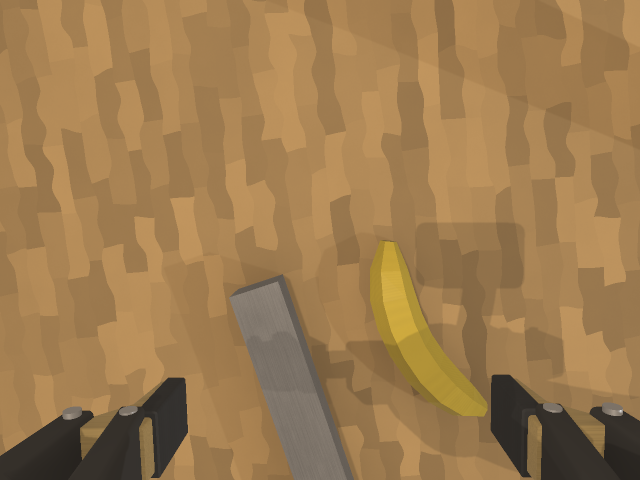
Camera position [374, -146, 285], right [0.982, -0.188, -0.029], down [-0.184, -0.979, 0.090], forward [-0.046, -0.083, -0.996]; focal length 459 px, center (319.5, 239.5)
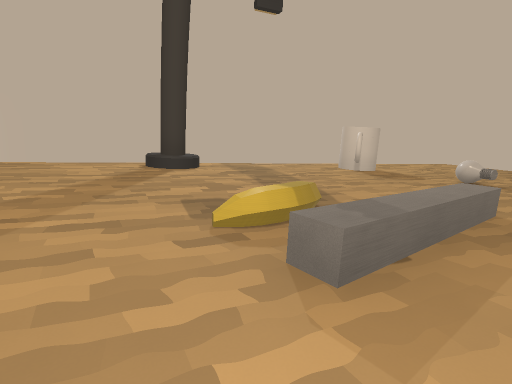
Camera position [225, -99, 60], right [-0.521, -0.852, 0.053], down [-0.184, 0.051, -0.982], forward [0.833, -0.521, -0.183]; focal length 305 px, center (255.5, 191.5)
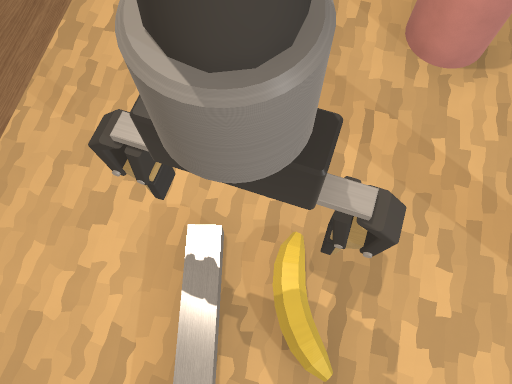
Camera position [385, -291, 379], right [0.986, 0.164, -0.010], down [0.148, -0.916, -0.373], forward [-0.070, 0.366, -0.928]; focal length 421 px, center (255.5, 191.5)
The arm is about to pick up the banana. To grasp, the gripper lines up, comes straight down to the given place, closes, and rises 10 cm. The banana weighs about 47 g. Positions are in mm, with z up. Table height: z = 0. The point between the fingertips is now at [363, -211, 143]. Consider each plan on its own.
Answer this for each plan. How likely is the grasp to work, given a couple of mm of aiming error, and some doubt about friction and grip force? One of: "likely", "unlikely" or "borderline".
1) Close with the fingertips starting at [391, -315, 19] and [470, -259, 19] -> borderline
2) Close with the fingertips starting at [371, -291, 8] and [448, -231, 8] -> likely
